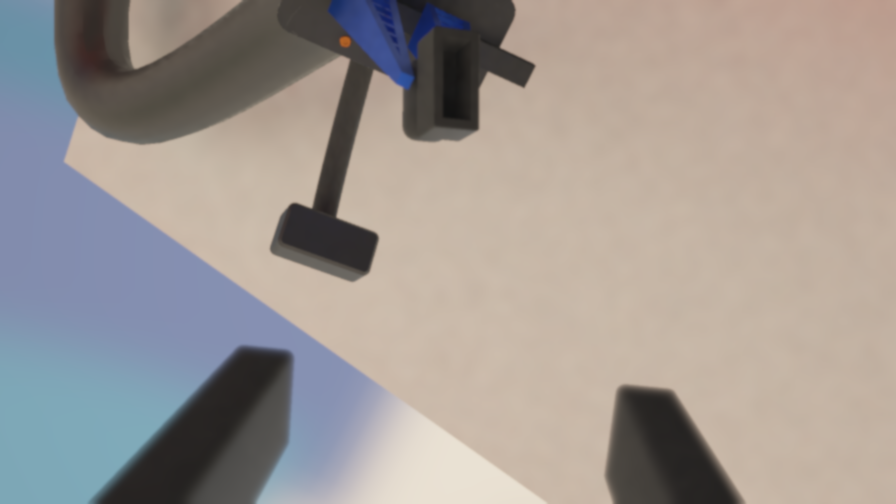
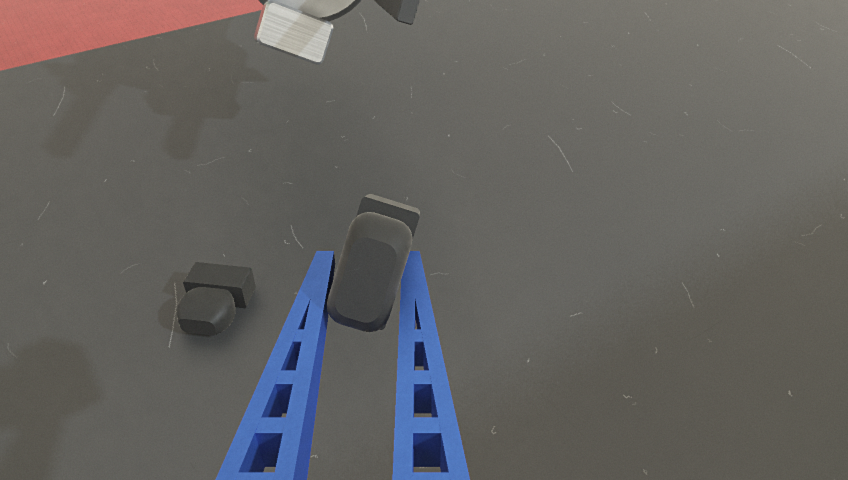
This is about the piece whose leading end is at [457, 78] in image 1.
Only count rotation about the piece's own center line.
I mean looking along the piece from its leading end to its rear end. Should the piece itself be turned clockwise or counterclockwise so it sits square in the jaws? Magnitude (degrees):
17 degrees clockwise
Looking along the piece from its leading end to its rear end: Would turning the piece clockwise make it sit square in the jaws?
Yes
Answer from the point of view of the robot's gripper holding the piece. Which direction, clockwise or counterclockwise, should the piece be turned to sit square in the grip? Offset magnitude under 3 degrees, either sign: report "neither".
Counterclockwise
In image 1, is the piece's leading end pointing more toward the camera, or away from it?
Toward
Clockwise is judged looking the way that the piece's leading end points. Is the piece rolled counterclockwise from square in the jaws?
No
